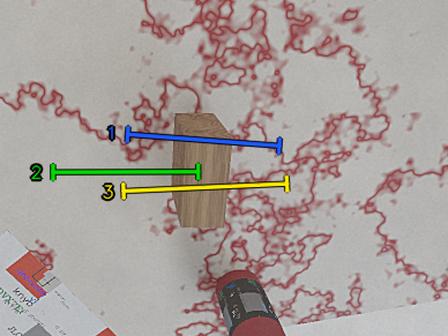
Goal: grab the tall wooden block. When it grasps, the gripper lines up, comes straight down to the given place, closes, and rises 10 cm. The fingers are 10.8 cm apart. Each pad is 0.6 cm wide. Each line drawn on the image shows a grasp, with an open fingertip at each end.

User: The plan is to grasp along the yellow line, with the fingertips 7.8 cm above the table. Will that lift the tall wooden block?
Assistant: No
